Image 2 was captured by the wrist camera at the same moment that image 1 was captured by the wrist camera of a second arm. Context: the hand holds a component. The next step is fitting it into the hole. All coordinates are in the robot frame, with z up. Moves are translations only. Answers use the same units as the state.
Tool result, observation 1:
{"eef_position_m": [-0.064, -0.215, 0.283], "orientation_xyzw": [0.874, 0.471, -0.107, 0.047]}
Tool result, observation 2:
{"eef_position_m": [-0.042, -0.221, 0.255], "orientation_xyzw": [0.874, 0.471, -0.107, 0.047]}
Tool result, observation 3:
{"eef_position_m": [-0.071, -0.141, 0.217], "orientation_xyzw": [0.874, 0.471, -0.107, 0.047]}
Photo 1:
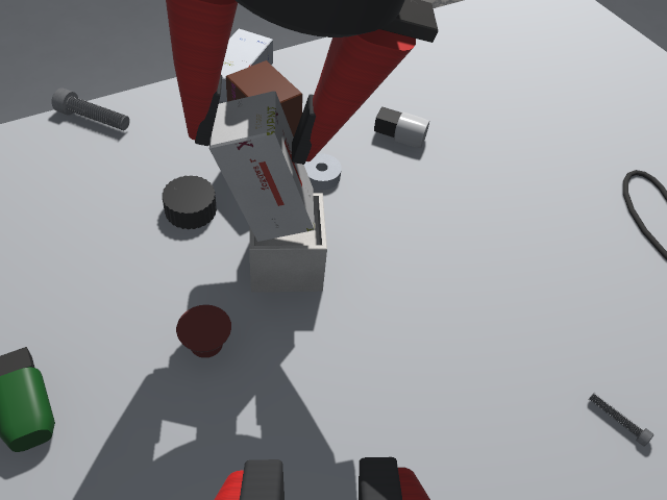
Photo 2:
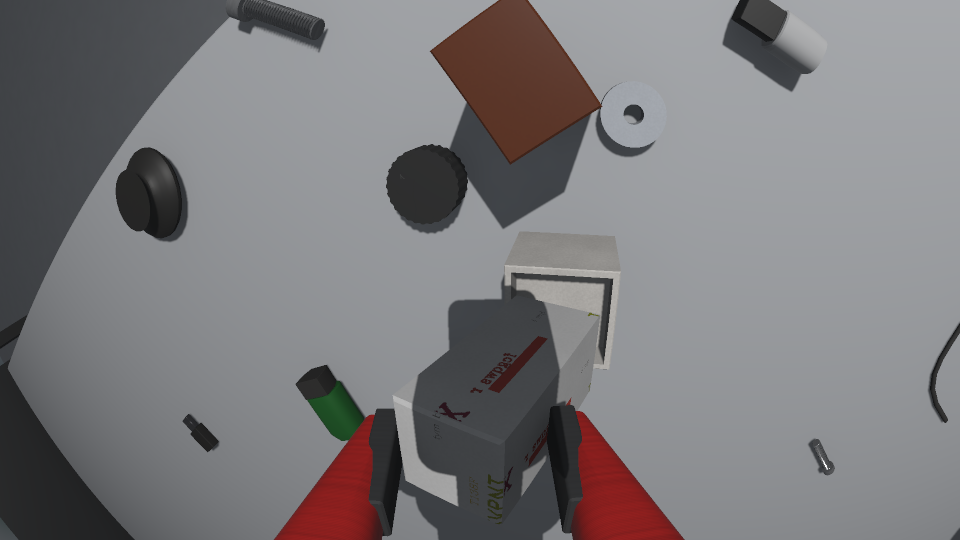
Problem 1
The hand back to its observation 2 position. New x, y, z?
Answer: [-0.042, -0.221, 0.255]
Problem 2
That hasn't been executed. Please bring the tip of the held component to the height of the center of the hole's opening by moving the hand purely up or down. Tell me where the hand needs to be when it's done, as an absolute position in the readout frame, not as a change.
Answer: [-0.071, -0.141, 0.209]
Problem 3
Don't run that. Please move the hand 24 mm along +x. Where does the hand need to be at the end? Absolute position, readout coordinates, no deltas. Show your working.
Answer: Now at [-0.071, -0.141, 0.217]
Move by [0.024, 0.000, 0.000]
x: -0.071 + 0.024 = -0.047
y: -0.141 + 0.000 = -0.141
z: 0.217 + 0.000 = 0.217
Answer: [-0.047, -0.141, 0.217]
